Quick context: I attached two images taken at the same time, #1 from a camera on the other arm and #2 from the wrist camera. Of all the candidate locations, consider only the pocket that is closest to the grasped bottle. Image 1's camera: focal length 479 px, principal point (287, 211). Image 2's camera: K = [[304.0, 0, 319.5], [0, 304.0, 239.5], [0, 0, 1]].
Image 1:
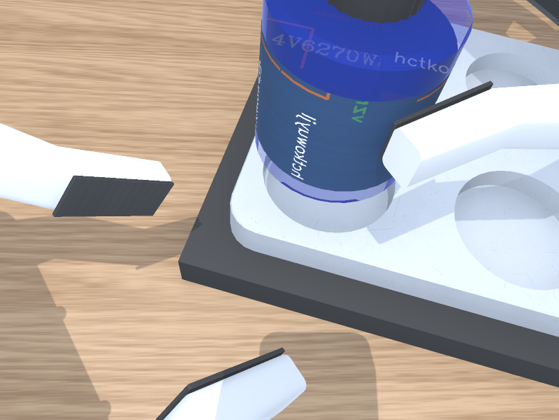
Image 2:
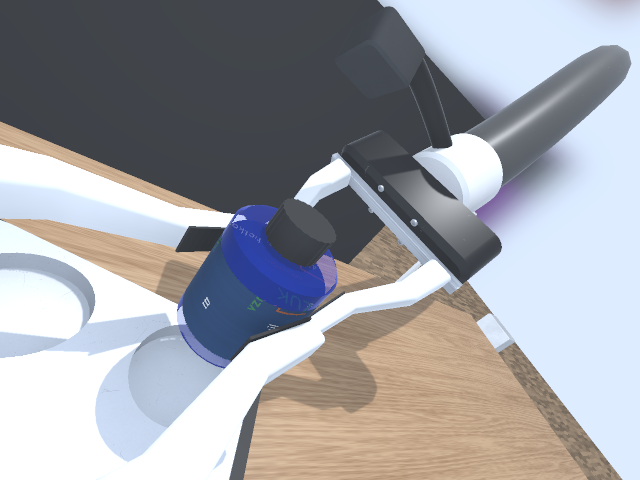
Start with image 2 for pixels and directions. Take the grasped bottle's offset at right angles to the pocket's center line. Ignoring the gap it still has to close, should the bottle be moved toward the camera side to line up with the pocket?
Yes

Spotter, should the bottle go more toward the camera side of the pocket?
Yes

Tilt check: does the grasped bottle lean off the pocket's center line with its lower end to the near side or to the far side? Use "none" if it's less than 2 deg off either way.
none
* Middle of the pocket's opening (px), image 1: (329, 174)
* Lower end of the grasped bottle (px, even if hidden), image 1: (330, 142)
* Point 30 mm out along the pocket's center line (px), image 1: (346, 117)
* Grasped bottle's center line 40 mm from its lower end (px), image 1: (359, 31)
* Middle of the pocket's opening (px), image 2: (189, 370)
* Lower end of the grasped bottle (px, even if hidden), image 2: (228, 322)
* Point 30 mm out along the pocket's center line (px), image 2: (219, 333)
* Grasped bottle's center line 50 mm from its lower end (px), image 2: (290, 245)
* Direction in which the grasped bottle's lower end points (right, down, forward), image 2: [-0.59, 0.69, 0.42]
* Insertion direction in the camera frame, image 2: [-0.59, 0.69, 0.42]
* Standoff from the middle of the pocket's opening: 27.4 mm
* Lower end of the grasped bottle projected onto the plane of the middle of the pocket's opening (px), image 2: (202, 355)
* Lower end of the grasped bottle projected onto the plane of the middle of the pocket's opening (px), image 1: (316, 192)
